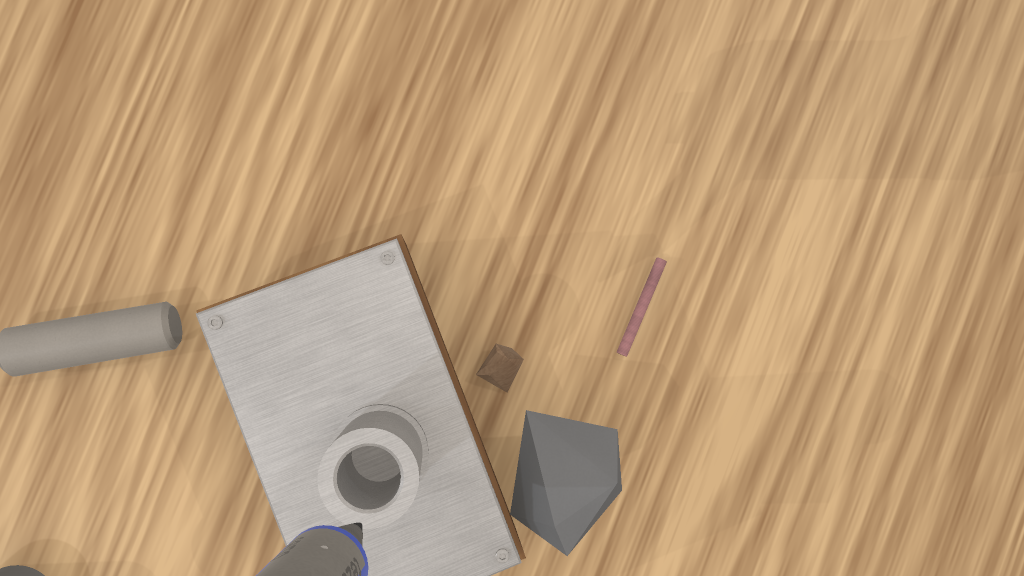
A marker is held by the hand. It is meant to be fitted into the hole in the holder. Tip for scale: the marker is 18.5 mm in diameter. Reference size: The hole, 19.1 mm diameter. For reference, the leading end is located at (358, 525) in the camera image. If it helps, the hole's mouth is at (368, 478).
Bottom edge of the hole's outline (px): (368, 510)

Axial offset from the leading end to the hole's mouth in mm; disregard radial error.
Hard to tell when looking along the axis: about 18 to 44 mm. A look from the side would settle it.
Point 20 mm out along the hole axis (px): (362, 493)

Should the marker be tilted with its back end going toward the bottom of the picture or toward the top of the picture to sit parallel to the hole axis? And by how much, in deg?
0 degrees

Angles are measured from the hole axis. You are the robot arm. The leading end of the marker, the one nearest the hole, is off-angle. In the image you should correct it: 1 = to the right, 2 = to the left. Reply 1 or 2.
2

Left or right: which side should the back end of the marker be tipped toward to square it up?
Right

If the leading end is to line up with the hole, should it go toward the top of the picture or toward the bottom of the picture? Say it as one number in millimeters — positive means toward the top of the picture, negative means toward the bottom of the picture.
5

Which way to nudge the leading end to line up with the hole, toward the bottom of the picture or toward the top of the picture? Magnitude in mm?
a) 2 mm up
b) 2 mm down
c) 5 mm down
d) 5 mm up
d
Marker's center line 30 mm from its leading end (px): (331, 560)
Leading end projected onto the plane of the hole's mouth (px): (370, 495)
